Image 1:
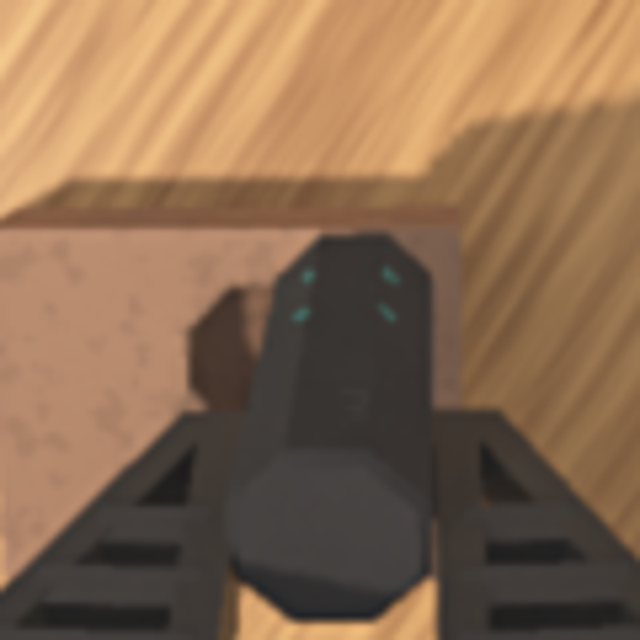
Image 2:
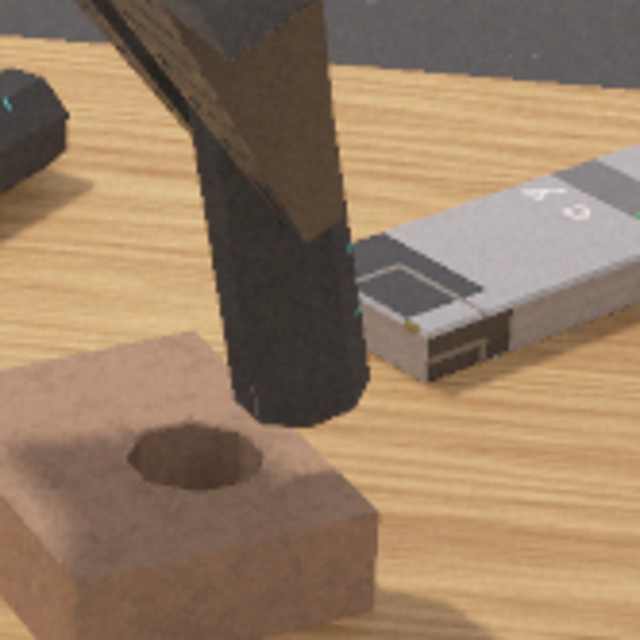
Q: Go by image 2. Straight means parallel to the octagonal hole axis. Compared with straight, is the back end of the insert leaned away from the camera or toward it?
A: Toward the camera
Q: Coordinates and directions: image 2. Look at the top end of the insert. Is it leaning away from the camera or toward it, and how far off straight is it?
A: Toward the camera, 5 degrees
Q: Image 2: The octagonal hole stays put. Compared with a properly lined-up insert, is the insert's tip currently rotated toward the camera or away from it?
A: The tip is rotated 5° away from the camera.
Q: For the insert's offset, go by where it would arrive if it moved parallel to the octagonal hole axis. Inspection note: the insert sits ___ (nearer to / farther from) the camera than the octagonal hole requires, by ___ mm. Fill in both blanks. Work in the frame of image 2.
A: Nearer to, 4.7 mm
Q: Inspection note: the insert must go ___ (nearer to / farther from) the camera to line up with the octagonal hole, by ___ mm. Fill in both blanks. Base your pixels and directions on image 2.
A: Farther from, 4.7 mm
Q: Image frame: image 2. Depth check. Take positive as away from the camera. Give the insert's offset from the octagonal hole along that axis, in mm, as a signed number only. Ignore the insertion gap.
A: -4.7
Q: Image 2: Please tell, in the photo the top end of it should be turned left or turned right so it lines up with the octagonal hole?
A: right
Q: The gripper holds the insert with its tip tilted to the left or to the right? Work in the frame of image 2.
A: The tip is tilted to the right.
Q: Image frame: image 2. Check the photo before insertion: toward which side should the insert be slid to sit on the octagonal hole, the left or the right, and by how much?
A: The left, 11.8 mm
